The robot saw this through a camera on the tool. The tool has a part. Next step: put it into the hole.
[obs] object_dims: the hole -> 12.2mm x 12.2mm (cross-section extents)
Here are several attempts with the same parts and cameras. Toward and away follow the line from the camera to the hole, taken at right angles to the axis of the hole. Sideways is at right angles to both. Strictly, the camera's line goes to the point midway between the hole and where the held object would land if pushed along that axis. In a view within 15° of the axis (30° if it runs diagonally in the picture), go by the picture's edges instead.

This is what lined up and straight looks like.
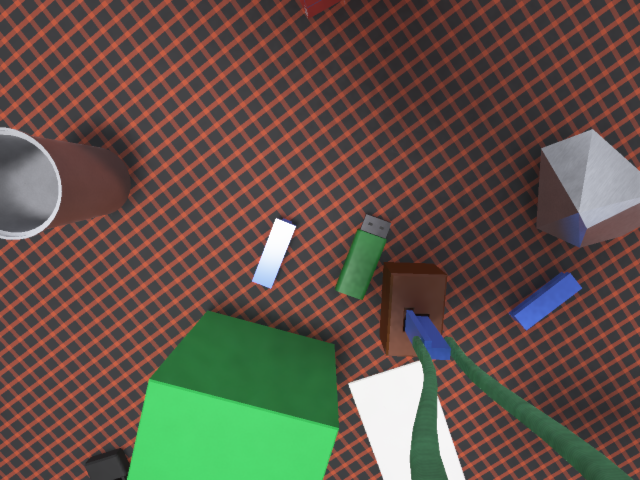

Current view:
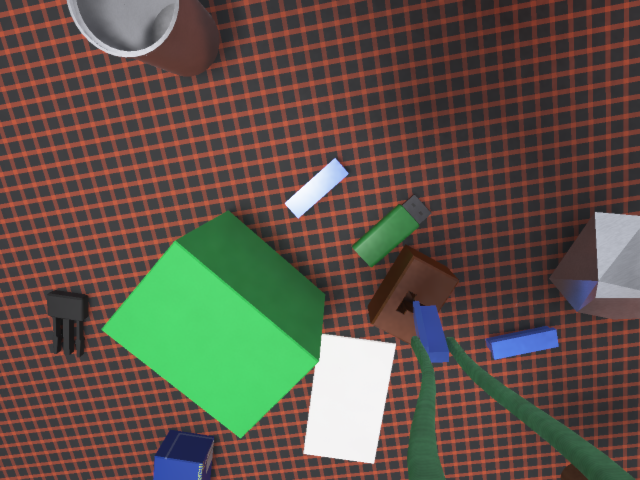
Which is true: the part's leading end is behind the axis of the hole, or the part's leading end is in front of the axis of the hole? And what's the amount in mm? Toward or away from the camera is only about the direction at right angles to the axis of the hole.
in front, 1 mm

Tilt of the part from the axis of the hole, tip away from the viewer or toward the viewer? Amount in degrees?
toward, 5°

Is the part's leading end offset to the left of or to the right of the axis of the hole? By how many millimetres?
right, 4 mm

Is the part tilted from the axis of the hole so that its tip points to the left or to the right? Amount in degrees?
right, 8°

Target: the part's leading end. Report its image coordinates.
[424, 310]

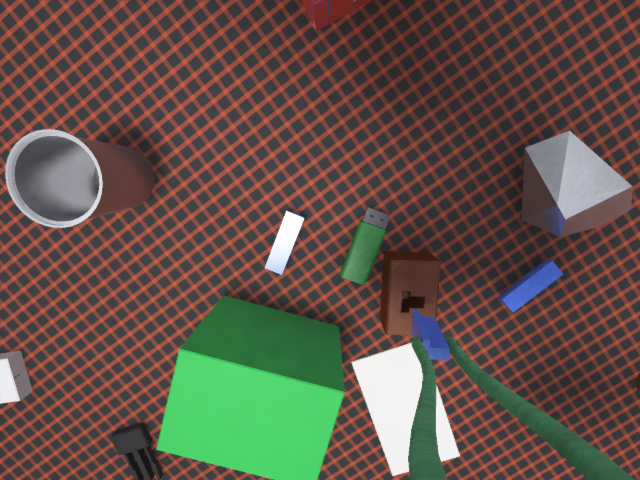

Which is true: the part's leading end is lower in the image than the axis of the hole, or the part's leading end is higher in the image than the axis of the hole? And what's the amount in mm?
lower, 2 mm

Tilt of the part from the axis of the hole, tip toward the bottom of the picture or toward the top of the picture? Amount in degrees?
0°

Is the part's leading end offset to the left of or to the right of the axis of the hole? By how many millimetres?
0 mm

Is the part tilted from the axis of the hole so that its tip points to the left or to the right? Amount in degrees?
right, 6°

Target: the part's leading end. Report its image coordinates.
[422, 321]

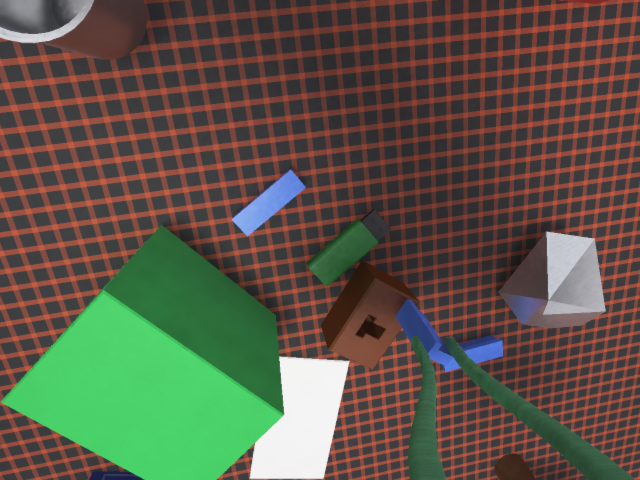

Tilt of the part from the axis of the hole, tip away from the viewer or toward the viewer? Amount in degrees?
toward, 1°

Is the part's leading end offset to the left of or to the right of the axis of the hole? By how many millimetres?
right, 20 mm

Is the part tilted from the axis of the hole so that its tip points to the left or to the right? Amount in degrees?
right, 3°

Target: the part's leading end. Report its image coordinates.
[410, 311]

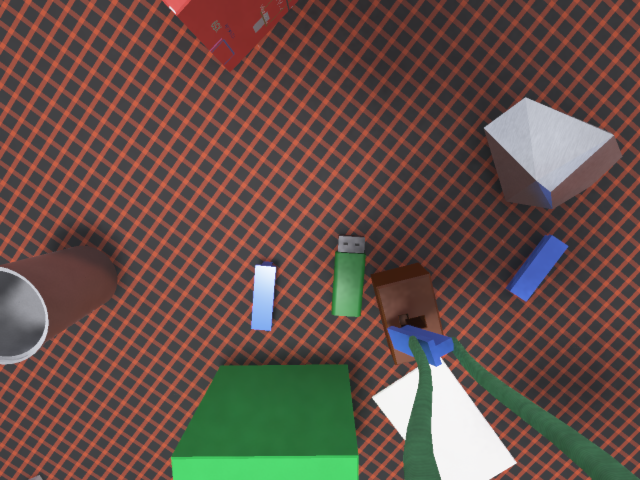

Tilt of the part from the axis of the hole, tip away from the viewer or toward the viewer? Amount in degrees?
away, 3°

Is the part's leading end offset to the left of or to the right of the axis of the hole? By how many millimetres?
left, 8 mm

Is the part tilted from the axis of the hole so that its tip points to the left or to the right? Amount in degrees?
left, 21°

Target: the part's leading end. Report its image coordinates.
[400, 333]

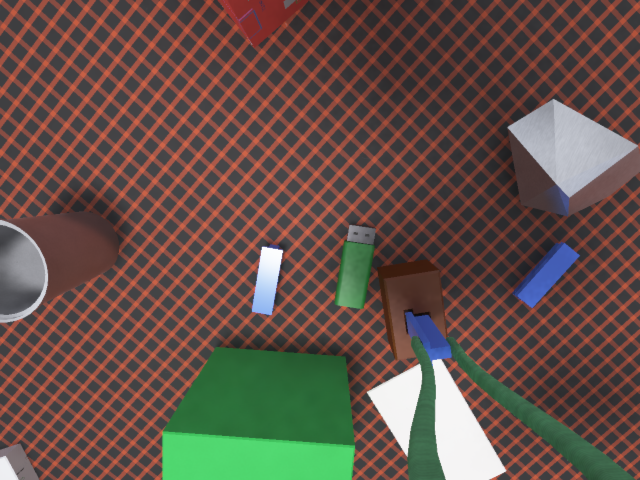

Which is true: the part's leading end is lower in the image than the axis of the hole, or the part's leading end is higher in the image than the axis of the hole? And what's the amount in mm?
0 mm

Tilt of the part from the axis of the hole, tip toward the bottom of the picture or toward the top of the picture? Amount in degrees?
0°

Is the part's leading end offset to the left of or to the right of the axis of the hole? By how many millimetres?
0 mm

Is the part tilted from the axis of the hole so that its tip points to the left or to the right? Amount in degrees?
0°

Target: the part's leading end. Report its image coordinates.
[417, 321]

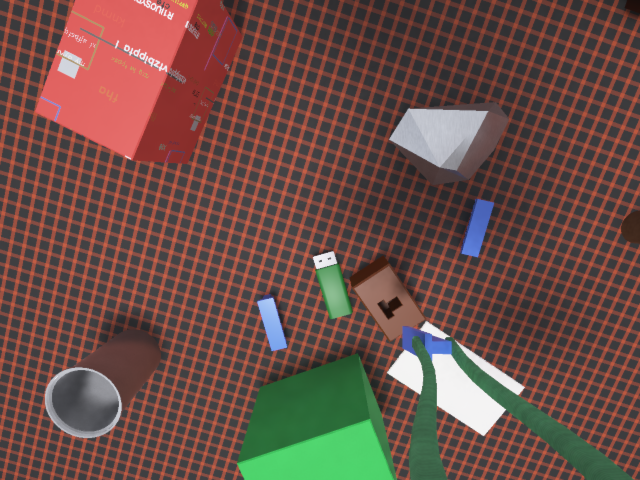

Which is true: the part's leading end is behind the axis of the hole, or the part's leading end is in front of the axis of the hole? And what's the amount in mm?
0 mm

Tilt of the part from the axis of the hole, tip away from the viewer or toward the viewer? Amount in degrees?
away, 14°

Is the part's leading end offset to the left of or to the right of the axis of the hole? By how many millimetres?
right, 3 mm

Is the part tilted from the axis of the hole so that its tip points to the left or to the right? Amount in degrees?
left, 11°

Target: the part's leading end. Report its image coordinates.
[413, 337]

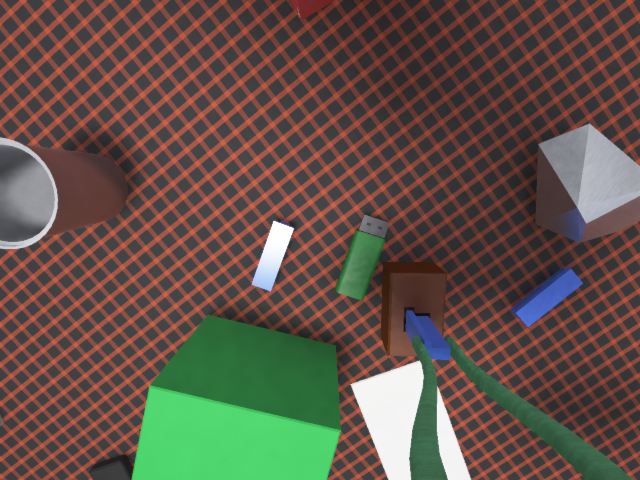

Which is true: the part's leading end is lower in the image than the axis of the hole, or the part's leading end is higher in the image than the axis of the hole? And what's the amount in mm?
0 mm

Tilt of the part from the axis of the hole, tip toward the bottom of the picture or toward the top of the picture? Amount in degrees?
0°

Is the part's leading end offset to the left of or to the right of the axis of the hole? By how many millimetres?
0 mm

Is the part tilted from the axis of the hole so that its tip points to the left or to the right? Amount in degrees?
0°

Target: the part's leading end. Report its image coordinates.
[416, 320]
